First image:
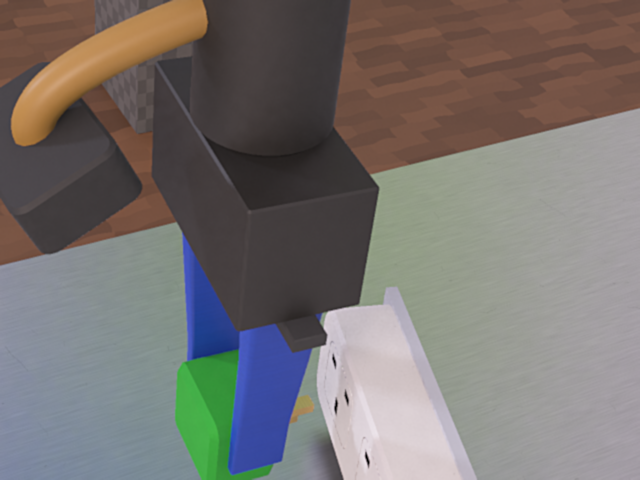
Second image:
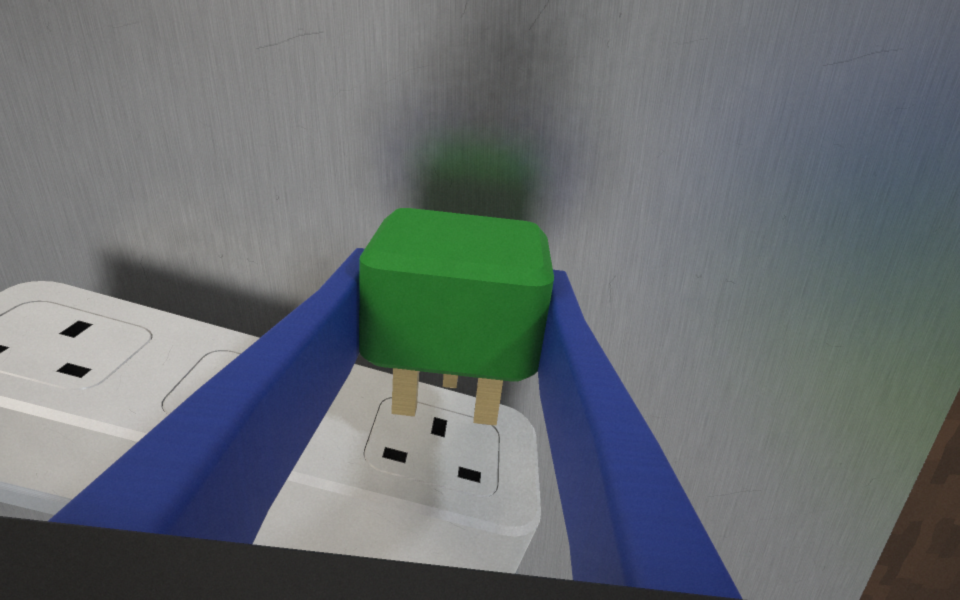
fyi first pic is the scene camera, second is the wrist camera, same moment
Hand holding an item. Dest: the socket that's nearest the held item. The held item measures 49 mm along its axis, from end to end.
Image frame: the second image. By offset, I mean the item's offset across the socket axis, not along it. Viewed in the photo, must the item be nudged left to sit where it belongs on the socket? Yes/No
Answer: No

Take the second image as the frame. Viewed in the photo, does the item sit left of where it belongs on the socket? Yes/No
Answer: Yes

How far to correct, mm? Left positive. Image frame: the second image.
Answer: -1.1 mm

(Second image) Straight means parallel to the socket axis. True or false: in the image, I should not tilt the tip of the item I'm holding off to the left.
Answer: False

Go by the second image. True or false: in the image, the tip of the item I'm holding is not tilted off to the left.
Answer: True
